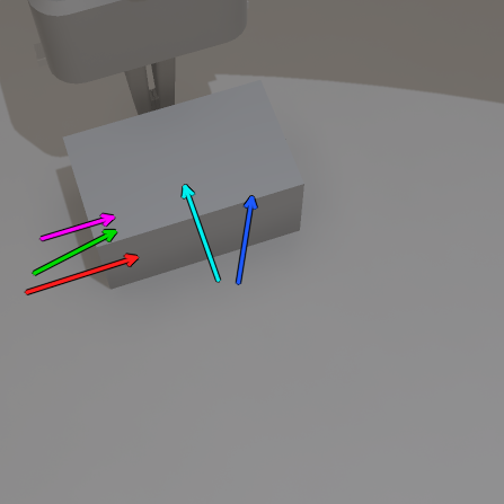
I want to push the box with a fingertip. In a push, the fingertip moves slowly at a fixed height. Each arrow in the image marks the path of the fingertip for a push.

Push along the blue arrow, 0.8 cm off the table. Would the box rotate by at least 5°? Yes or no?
Yes
